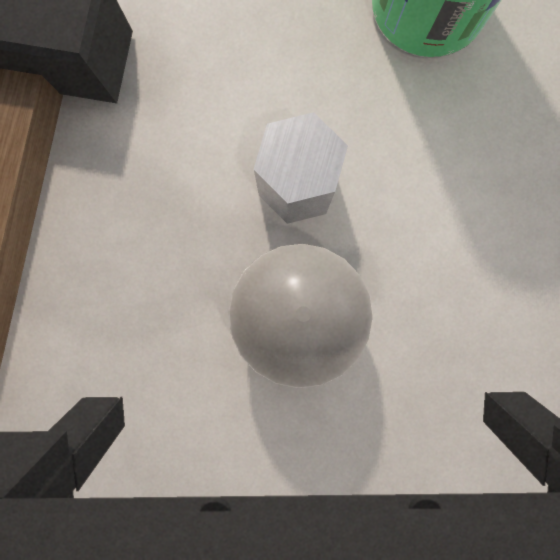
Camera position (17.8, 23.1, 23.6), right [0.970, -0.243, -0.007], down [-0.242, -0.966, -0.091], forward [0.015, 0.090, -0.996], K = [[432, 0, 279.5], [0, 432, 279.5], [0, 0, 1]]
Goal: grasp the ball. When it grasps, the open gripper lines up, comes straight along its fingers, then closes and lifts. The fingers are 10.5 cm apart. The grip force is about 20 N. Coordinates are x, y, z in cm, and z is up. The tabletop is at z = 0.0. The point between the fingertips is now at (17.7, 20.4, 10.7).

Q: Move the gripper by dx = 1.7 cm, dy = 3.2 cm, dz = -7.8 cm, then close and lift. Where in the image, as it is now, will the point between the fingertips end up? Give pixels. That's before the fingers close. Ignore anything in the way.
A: (313, 300)

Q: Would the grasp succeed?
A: Yes.
